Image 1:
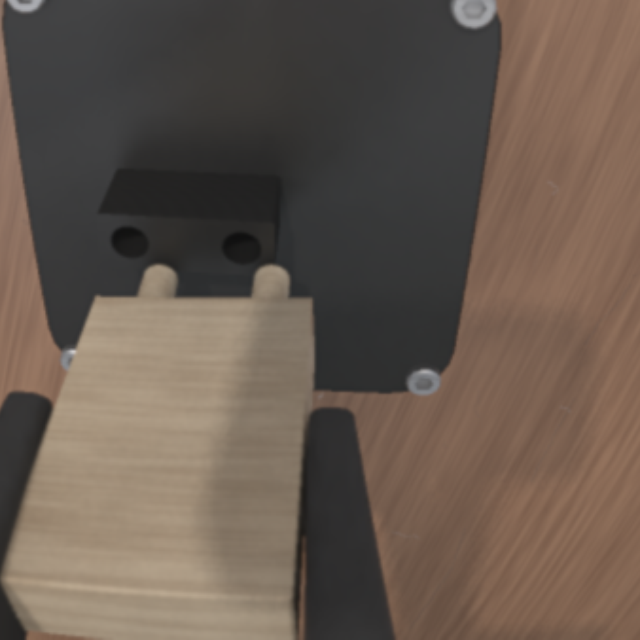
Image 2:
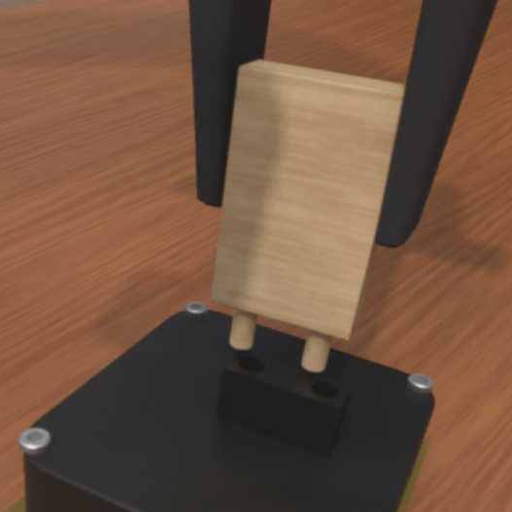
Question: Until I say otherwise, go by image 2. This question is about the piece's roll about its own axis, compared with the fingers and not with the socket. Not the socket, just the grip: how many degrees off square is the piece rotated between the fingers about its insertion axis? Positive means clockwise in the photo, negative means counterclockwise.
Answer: -4°
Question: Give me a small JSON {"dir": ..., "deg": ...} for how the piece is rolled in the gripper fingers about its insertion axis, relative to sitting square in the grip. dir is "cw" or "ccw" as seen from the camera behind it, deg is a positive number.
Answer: {"dir": "ccw", "deg": 4}
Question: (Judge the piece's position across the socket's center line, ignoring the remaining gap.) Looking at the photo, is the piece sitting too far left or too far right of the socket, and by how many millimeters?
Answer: Too far left, 3.4 mm
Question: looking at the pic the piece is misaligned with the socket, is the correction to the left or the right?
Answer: to the right
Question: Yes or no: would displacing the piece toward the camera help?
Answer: Yes
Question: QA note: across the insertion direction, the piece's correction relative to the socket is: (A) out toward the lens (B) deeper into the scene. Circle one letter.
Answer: A
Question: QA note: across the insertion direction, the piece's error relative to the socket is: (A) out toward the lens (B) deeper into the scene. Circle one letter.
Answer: B
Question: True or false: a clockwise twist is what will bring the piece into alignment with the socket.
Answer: True
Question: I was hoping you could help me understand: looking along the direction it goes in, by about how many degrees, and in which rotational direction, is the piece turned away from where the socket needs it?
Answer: 4° counterclockwise
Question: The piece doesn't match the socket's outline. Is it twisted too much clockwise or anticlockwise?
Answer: anticlockwise
